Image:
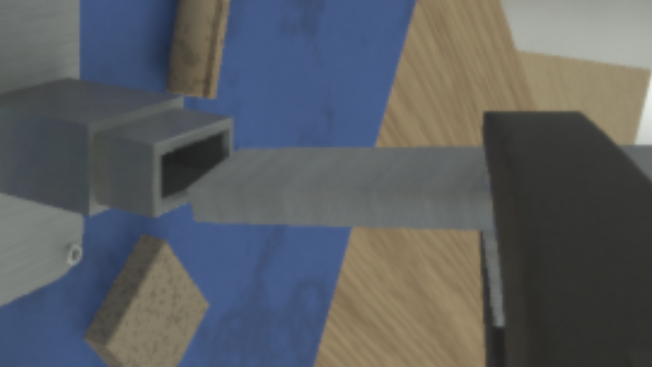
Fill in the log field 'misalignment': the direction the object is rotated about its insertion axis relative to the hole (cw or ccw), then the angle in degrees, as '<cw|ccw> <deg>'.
ccw 10.2
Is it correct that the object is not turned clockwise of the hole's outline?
Yes
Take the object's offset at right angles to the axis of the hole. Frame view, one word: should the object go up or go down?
up
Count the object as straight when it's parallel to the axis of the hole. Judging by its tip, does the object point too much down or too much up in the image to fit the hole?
down
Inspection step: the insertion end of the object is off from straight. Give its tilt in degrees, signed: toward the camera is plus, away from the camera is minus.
-3.1°
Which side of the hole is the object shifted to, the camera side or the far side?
The far side, 4.6 mm.
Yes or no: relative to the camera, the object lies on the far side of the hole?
Yes
